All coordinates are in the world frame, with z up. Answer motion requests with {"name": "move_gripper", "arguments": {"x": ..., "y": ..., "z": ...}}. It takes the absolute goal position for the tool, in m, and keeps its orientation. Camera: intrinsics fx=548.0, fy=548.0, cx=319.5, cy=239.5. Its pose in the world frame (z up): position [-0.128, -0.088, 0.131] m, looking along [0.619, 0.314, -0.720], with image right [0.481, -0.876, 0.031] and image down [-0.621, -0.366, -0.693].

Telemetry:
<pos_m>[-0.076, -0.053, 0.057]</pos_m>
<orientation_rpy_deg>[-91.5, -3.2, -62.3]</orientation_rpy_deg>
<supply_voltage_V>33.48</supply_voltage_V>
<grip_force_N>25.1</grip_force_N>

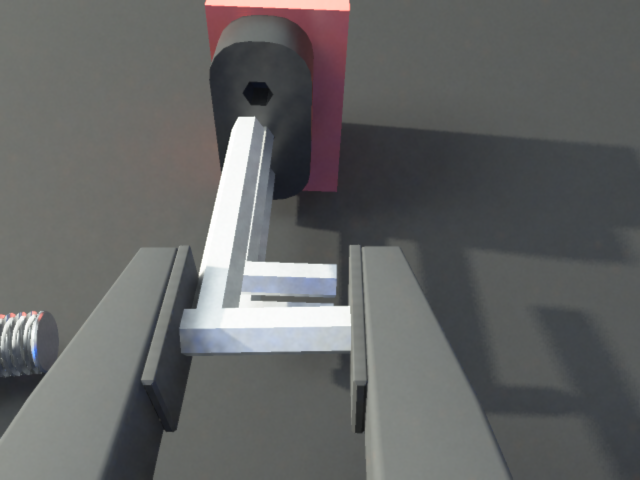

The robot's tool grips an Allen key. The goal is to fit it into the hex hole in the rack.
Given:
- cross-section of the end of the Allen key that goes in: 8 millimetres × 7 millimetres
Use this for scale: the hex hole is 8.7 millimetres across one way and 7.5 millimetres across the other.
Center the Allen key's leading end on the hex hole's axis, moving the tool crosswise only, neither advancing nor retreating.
{"name": "move_gripper", "arguments": {"x": -0.076, "y": -0.053, "z": 0.054}}
